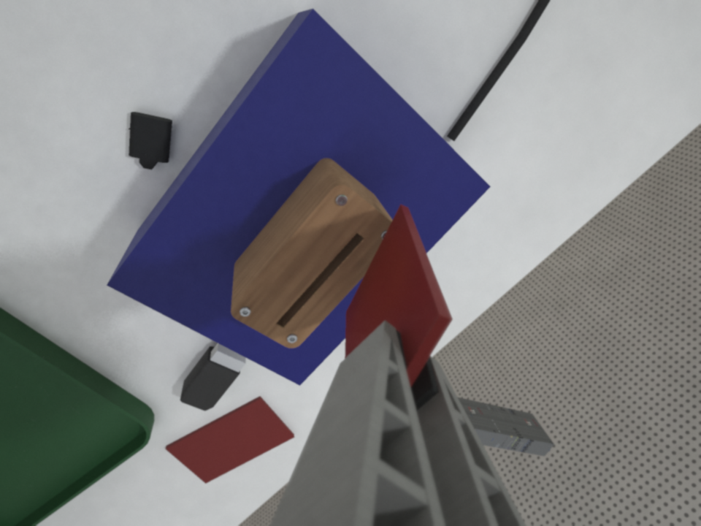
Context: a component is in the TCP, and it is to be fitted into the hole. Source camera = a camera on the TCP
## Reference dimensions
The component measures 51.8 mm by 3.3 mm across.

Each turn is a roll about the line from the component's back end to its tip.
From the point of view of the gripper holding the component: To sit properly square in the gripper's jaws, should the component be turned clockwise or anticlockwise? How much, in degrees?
17° clockwise
